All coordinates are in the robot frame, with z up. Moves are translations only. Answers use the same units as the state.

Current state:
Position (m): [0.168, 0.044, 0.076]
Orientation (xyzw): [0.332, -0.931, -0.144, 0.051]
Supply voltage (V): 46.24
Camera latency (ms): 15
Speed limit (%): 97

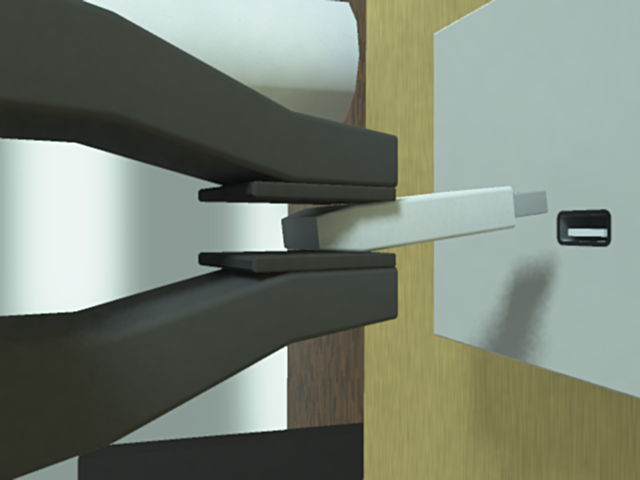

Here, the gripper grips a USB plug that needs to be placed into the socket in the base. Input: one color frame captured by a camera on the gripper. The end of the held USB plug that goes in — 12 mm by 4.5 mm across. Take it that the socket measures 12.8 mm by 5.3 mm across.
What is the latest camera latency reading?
15 ms
